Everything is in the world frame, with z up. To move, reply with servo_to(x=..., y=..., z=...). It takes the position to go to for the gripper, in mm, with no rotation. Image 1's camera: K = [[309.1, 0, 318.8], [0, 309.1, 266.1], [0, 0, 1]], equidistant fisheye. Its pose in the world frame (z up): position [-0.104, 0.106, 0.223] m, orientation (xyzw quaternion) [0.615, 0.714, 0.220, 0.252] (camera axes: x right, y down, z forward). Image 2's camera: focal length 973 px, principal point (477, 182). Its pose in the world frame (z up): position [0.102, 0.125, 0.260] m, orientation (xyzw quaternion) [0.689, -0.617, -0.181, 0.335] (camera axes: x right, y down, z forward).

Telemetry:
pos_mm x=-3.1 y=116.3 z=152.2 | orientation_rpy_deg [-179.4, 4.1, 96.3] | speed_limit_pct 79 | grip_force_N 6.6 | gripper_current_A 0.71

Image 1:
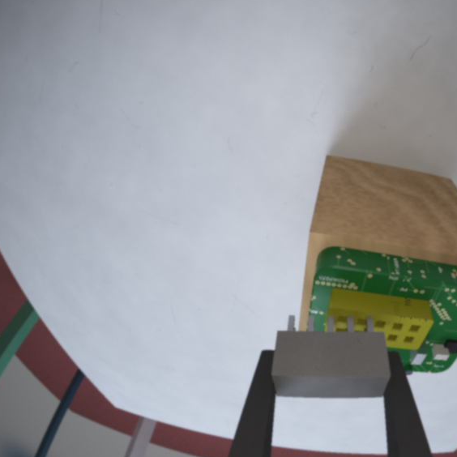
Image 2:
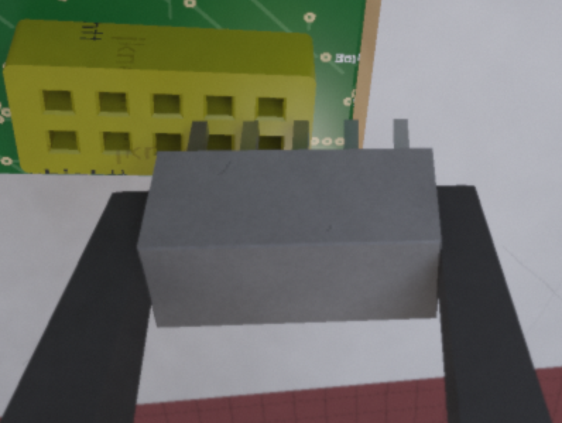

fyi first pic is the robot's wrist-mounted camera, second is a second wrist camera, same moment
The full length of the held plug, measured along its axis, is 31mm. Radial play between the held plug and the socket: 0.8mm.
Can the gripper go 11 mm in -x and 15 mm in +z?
servo_to(x=-14.1, y=116.3, z=167.2)
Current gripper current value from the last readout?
0.71 A
